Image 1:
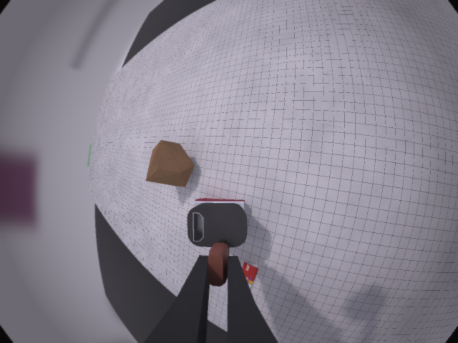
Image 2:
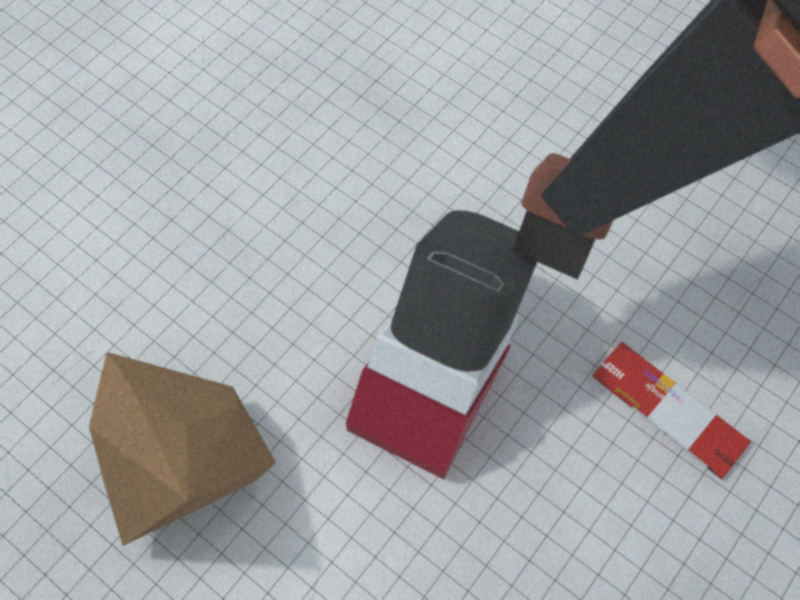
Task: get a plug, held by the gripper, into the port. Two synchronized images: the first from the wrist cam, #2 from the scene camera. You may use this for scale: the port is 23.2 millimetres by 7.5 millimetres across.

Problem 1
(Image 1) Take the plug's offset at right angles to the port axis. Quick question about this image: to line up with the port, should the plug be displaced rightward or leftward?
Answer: It should be displaced leftward.
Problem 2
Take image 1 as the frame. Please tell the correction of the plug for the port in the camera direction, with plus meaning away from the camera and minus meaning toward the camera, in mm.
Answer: -12.2 mm
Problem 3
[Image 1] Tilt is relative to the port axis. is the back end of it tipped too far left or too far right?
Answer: left
